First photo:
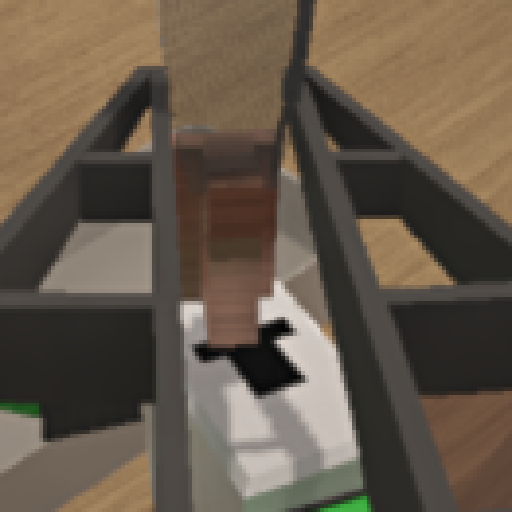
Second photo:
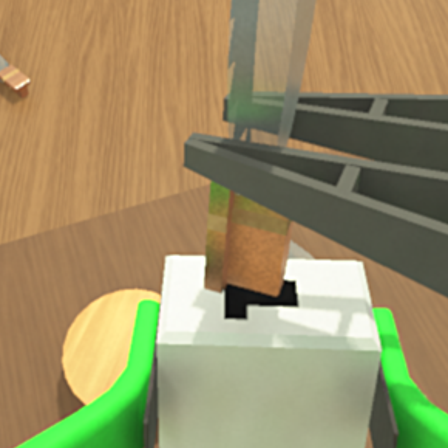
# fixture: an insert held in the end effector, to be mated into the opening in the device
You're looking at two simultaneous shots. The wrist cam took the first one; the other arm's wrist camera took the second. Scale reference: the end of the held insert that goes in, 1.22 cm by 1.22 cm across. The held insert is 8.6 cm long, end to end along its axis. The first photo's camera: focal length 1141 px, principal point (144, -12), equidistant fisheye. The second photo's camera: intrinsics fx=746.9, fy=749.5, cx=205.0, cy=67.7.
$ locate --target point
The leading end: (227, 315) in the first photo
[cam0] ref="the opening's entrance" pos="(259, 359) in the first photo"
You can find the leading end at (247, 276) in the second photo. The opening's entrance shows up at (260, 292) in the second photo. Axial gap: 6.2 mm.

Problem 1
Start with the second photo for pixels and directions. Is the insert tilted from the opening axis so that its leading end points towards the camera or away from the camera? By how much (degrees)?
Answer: 4 degrees towards

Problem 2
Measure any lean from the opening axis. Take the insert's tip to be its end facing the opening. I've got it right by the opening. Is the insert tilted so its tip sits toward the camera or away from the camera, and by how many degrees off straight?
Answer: Tip toward the camera, 4°
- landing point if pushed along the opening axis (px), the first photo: (230, 354)
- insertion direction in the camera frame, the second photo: [-0.01, 0.88, 0.47]
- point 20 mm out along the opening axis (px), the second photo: (266, 203)

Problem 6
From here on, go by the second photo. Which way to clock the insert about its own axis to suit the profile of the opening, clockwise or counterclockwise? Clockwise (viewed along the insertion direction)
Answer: counterclockwise

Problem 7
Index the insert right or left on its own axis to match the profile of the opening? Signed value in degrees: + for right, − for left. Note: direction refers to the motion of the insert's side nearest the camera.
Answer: 17

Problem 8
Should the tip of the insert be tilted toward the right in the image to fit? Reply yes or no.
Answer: yes

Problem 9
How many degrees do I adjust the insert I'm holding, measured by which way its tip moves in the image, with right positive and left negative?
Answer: 2°
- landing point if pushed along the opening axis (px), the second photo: (246, 303)

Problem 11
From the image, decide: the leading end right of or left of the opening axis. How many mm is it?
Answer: 2.5 mm left

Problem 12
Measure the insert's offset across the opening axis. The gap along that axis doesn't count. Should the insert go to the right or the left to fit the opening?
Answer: It should go to the right.
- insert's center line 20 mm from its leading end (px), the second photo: (257, 178)
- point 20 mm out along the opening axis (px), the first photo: (251, 224)
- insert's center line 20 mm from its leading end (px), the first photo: (230, 175)
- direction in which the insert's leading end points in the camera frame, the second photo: [-0.06, 0.91, 0.42]

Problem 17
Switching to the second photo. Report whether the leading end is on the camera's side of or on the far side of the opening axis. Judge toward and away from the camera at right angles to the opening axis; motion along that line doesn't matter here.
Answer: camera's side

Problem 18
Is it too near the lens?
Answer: Yes
